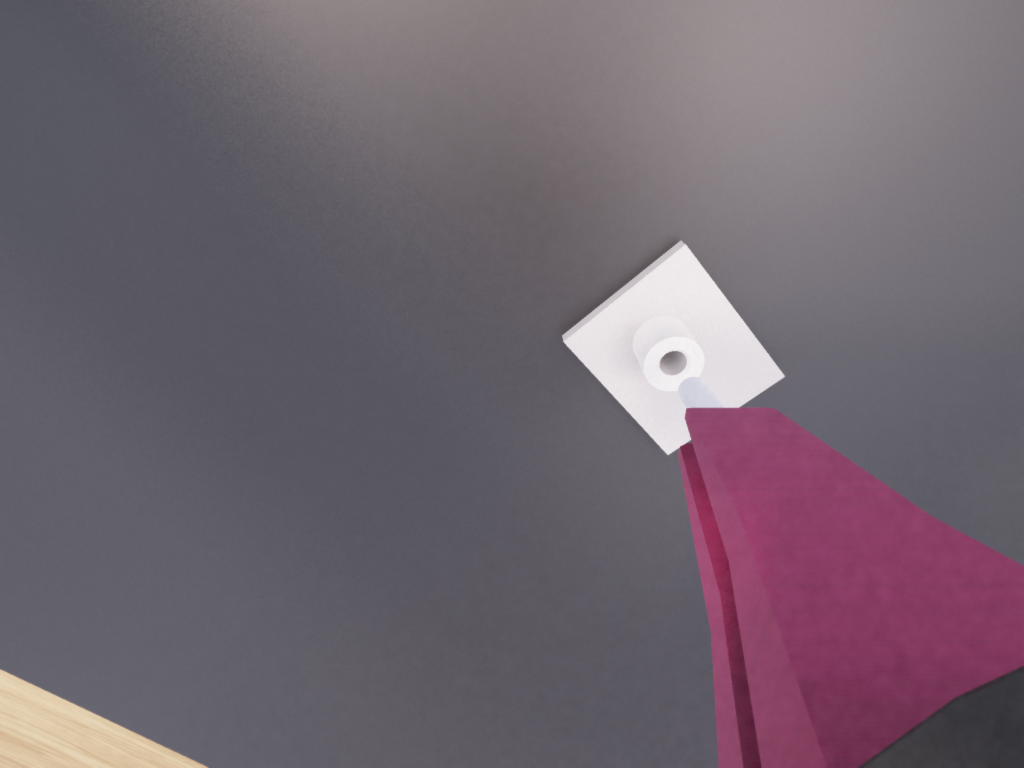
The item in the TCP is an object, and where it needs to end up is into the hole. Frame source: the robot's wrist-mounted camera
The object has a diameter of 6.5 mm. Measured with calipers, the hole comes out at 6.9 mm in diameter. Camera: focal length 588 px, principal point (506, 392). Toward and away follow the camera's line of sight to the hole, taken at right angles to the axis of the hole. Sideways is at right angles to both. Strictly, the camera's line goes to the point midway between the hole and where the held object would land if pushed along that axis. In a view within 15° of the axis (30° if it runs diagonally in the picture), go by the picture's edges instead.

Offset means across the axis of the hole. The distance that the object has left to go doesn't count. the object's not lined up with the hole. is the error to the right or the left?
to the right
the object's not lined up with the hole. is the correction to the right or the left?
to the left
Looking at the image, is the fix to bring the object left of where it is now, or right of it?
The fix is to bring it left.
